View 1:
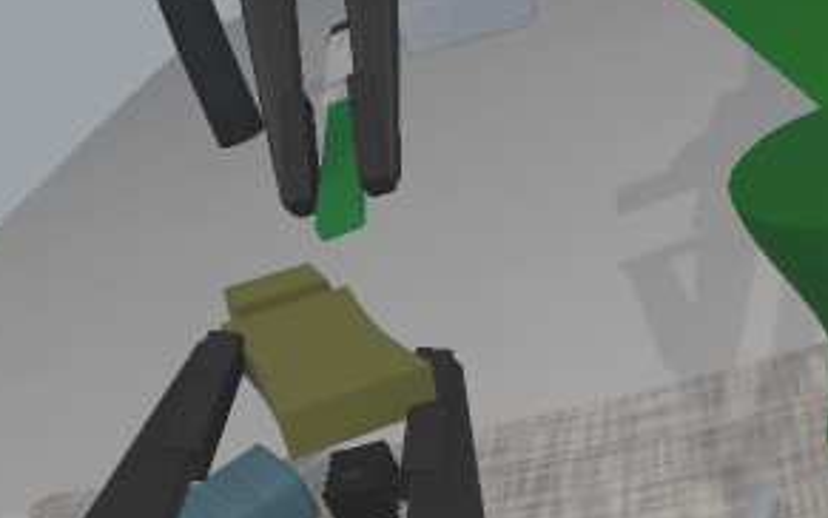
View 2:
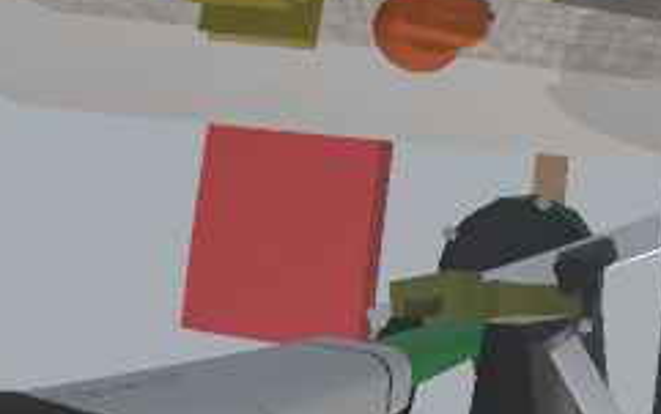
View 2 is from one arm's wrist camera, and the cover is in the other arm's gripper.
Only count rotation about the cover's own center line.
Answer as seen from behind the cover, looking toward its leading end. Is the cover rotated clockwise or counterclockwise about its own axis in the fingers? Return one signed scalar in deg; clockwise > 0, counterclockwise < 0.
-13

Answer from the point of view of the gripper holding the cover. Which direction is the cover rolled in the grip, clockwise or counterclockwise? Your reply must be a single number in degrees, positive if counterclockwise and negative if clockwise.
+13

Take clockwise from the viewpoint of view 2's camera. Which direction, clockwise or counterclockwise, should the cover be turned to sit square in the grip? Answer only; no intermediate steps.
counterclockwise
